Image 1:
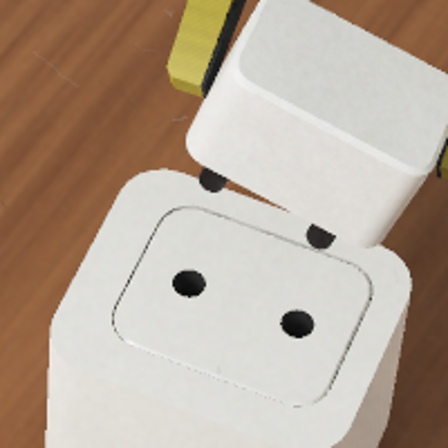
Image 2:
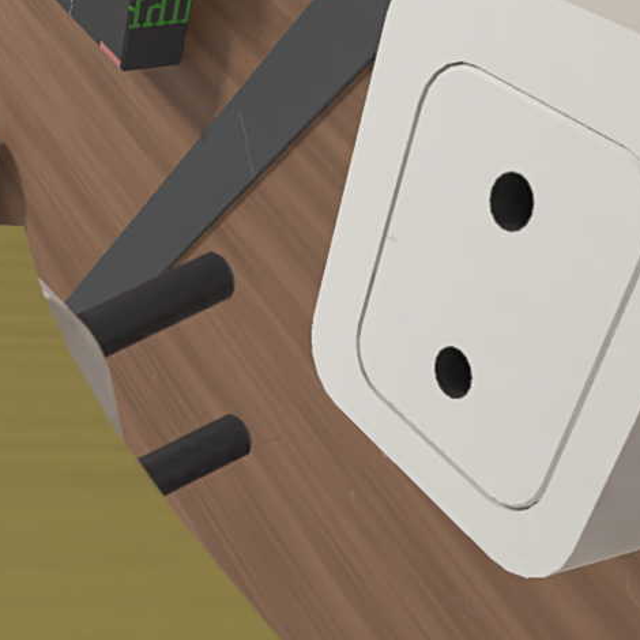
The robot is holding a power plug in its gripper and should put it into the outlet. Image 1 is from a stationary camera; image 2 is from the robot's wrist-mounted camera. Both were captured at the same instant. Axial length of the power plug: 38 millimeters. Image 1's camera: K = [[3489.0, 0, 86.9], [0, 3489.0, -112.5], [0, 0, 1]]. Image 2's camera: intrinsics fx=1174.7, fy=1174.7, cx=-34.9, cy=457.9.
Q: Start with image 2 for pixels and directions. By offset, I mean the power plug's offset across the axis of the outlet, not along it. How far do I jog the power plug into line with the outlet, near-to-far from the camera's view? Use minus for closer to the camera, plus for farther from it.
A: -1 mm
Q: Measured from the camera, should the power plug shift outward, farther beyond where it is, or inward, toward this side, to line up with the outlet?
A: Inward
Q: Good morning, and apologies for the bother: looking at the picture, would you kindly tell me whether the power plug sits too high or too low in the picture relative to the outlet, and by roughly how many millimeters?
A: Too low, by 1 mm
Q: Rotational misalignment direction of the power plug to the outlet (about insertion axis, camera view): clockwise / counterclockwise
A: counterclockwise
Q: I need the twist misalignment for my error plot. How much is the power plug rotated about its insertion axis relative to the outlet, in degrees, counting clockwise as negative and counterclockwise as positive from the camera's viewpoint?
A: 2°
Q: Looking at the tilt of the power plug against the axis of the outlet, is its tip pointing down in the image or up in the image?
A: Up
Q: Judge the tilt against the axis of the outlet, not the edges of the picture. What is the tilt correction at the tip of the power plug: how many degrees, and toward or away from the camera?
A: 7° away from the camera
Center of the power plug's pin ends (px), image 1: [264, 210]
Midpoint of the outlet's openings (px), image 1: [243, 303]
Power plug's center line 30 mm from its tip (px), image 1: [329, 108]
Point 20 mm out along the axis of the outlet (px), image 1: [250, 232]
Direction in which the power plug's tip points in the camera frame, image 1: [-0.29, 0.58, 0.76]
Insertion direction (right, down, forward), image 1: [-0.03, 0.66, 0.75]
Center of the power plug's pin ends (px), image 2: [233, 357]
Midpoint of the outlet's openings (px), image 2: [480, 291]
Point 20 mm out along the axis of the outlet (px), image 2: [302, 327]
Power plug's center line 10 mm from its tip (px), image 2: [138, 403]
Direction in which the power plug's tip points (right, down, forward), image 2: [0.89, -0.43, 0.14]
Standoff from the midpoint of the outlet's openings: 27 mm
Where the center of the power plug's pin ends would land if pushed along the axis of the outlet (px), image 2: [474, 307]
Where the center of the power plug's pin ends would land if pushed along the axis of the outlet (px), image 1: [253, 307]
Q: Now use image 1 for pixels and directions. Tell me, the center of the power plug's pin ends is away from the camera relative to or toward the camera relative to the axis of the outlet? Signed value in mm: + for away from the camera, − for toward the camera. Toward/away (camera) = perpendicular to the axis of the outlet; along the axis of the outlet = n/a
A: -1
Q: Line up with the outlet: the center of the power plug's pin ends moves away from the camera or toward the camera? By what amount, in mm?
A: Away, 1 mm
